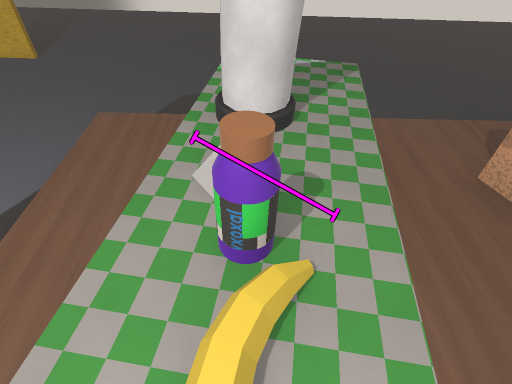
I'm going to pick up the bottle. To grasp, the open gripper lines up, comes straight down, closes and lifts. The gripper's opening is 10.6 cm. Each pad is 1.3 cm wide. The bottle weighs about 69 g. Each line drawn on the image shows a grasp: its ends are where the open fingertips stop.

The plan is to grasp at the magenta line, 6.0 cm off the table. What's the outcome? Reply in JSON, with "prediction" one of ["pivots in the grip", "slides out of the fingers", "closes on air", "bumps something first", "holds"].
{"prediction": "holds"}
